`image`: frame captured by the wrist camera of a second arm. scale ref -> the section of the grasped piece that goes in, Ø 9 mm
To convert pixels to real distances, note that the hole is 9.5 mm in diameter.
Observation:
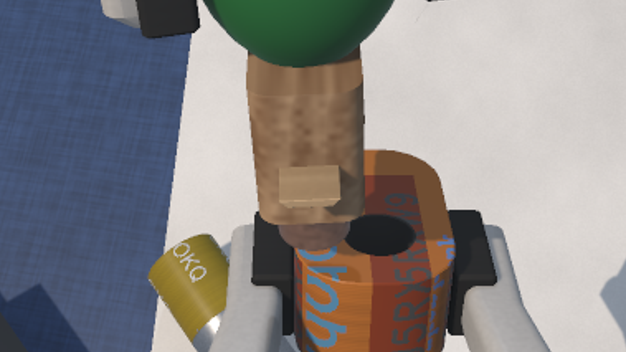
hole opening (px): (379, 234)
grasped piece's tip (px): (314, 228)
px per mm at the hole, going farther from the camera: 4.3
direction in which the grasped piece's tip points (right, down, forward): [0.06, 0.76, 0.65]
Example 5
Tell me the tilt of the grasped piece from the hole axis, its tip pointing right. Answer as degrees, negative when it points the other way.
3
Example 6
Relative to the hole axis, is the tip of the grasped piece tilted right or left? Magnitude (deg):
right, 3°
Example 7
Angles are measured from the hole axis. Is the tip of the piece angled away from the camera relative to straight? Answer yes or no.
yes
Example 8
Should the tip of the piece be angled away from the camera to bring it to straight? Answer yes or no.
no
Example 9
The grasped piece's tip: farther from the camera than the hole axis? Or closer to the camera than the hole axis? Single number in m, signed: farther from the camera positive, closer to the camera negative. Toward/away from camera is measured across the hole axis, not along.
-0.008
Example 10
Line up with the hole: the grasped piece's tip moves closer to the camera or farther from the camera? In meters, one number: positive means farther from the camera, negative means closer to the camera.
0.008
